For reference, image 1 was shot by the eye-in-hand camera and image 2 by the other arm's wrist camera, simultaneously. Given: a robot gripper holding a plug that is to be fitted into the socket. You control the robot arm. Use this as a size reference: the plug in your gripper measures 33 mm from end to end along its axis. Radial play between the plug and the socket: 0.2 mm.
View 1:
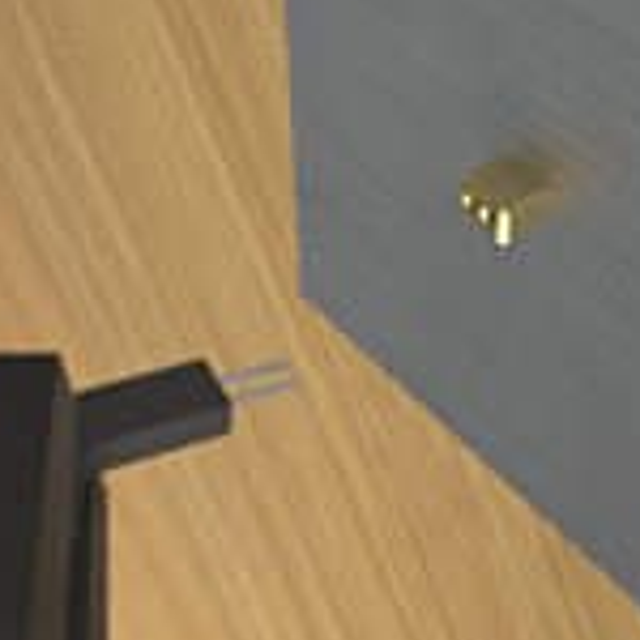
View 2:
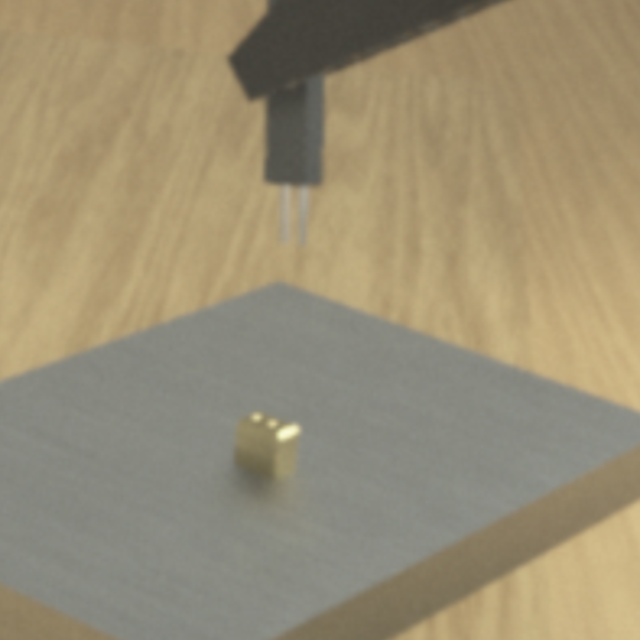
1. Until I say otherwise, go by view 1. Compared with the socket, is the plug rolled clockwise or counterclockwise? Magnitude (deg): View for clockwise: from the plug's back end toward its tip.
Unclear from this view: probably between 9.0° clockwise and 20.0° counterclockwise. I'd look again from closer, or from another side.

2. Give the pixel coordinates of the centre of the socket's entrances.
[479, 210]

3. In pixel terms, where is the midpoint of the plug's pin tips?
[293, 373]

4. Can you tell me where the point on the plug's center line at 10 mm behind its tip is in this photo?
[184, 404]

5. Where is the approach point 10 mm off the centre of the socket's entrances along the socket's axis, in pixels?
[400, 254]

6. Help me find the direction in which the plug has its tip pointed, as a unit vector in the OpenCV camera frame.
[0.85, -0.24, 0.46]

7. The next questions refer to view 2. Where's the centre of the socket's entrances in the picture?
[268, 422]

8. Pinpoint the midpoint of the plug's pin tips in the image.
[292, 243]

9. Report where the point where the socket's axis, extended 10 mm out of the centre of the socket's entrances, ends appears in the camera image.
[275, 347]

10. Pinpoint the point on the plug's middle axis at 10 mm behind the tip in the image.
[293, 158]

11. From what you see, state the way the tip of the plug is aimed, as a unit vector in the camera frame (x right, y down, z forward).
[-0.02, 0.98, 0.21]

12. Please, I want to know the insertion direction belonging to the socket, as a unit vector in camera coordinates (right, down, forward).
[-0.10, 0.91, 0.41]

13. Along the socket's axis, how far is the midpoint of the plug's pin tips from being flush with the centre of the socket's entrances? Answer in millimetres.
25.1 mm

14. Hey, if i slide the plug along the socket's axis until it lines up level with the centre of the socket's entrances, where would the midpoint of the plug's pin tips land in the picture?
[274, 437]

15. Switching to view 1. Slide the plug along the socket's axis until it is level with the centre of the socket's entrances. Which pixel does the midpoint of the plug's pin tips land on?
[501, 252]
